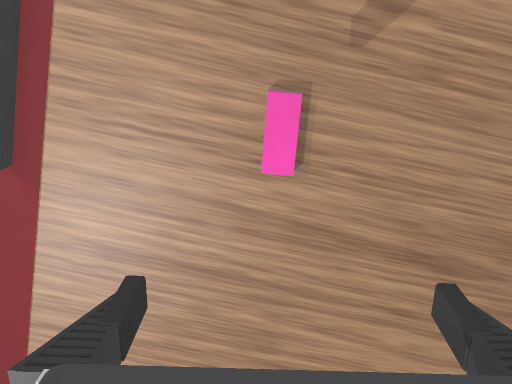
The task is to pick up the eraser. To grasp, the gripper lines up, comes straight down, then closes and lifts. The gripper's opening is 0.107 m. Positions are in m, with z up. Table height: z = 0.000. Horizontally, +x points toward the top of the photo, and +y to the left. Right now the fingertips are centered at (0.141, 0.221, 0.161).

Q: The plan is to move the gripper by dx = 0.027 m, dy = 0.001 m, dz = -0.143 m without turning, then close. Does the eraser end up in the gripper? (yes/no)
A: no
